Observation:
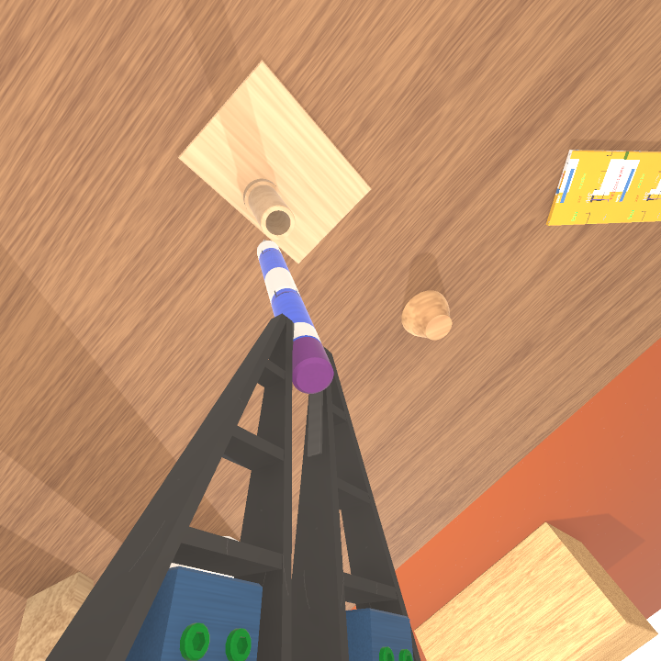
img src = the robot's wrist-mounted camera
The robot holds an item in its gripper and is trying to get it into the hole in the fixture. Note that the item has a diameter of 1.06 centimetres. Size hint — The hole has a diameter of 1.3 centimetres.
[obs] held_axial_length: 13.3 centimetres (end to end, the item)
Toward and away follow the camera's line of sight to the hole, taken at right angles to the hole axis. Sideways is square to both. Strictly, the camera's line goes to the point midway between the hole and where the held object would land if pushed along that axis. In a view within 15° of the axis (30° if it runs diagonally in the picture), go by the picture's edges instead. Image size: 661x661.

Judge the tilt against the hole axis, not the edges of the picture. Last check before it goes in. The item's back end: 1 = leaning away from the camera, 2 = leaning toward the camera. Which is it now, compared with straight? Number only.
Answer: 2
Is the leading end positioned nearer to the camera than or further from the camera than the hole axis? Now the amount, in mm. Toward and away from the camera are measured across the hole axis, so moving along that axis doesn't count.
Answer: 2.7 mm further
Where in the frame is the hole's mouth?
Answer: (278, 223)
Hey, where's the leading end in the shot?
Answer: (264, 240)
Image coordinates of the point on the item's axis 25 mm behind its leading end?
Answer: (269, 254)
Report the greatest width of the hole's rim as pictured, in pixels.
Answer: 25
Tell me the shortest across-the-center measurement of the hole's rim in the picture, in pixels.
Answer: 24
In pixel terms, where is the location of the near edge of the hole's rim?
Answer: (272, 212)
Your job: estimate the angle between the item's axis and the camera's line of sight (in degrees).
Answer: 15
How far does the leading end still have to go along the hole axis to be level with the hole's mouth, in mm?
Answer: 4.4 mm
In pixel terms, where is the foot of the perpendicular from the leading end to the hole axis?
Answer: (280, 225)
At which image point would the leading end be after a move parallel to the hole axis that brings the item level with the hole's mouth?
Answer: (262, 237)
